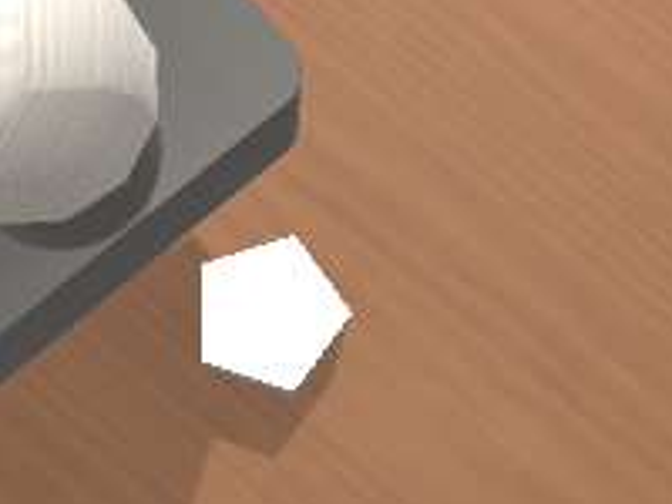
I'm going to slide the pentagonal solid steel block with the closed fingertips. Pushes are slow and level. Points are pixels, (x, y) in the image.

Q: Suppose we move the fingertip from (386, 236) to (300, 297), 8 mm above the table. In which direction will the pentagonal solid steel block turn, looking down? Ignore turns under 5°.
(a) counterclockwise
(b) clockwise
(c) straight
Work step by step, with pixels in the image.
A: In the image, it goes mostly left.
The center of mass is at (268, 316).
The push's line passes through the center of mass.
Pushing left, through the center of mass, slides it with almost no turn.
Answer: c
